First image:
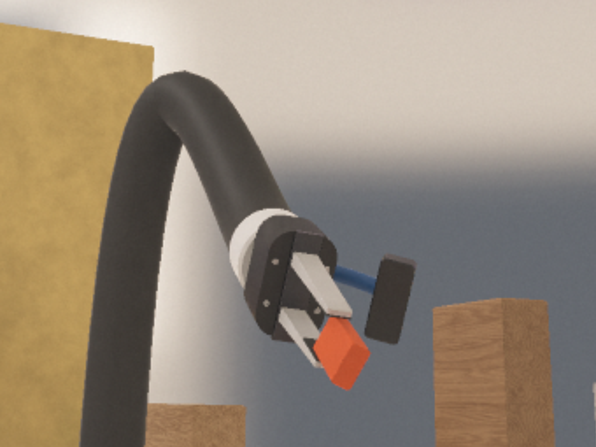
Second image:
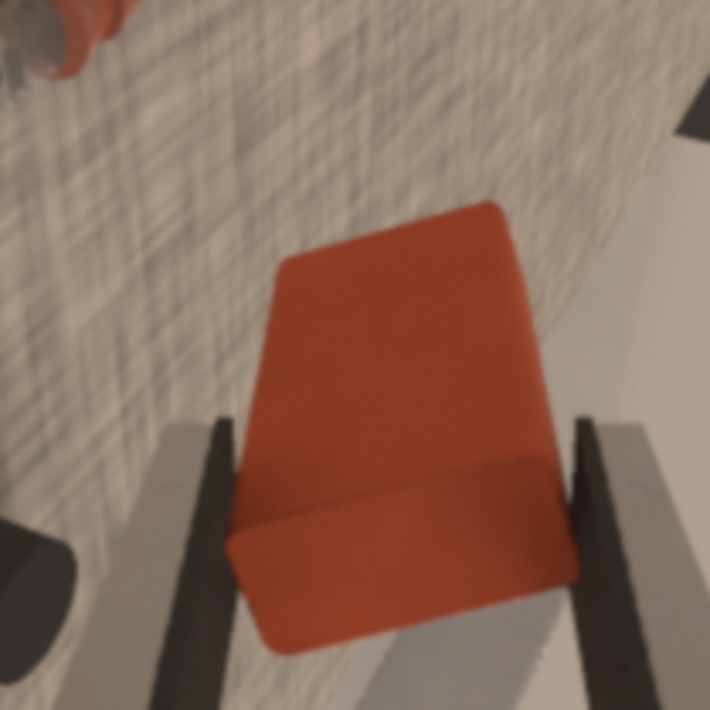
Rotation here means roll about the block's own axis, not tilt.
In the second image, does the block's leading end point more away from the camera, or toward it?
Away
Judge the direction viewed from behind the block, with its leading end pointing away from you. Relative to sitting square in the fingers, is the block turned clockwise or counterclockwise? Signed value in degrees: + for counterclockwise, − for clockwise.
17.0
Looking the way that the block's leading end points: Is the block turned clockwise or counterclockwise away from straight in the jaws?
Counterclockwise
